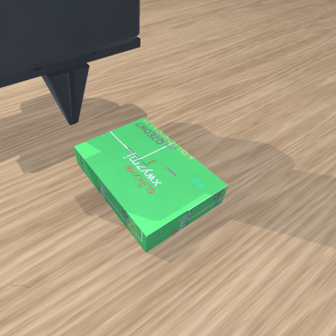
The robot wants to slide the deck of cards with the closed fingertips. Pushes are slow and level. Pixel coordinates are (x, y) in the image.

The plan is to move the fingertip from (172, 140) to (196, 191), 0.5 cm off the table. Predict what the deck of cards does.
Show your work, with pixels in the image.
In the image, it goes mostly down.
The center of mass is at (144, 173).
The push's line passes right of the center of mass.
Pushing down, right of the center of mass, turns it clockwise.
Answer: It slides, and turns clockwise by about 15° (seen from above).
